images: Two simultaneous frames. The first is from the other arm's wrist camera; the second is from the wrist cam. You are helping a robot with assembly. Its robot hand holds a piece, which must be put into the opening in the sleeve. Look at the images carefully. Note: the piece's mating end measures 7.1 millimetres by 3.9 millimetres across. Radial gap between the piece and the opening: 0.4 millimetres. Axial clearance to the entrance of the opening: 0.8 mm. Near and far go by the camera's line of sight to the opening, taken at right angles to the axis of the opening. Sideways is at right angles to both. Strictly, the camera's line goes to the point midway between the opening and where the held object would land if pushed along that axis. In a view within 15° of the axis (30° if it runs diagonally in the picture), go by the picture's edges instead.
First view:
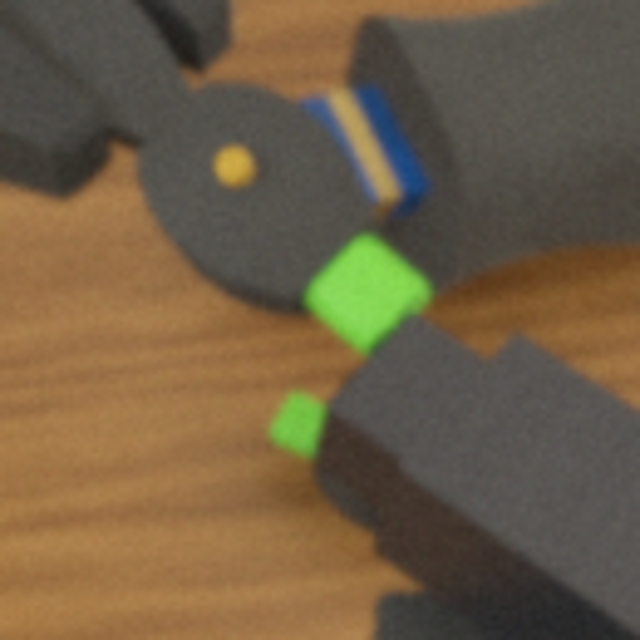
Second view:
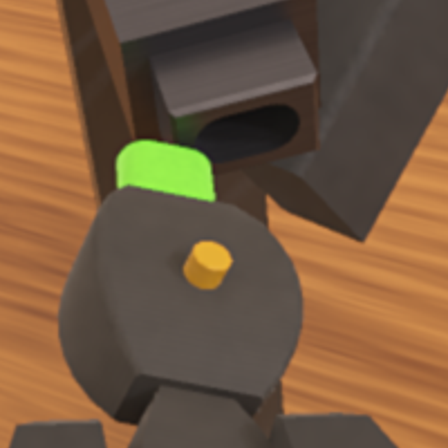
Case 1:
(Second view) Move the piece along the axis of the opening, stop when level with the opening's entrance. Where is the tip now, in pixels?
(160, 156)

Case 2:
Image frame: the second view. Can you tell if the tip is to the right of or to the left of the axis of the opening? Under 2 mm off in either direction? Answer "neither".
left

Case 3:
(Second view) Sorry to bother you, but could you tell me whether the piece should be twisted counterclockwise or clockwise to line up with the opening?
Counterclockwise

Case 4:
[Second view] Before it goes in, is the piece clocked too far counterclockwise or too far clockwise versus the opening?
clockwise

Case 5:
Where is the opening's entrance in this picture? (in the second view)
(247, 134)

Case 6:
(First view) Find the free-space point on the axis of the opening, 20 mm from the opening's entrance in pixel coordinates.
(142, 237)

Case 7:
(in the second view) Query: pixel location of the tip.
(163, 163)

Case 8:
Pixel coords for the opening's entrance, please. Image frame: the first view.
(358, 384)

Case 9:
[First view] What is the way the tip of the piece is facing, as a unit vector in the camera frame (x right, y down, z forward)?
[0.62, 0.60, -0.51]

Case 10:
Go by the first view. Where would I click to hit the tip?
(398, 322)

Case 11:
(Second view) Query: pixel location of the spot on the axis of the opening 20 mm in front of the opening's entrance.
(327, 326)

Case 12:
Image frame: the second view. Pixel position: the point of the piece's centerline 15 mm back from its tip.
(177, 309)

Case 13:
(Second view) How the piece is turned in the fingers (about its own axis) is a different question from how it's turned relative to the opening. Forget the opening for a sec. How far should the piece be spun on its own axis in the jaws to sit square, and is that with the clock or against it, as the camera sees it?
14 degrees against the clock

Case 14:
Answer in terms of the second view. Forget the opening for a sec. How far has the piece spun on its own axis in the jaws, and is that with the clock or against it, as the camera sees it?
14 degrees with the clock

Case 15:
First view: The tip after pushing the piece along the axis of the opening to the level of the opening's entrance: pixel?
(408, 329)
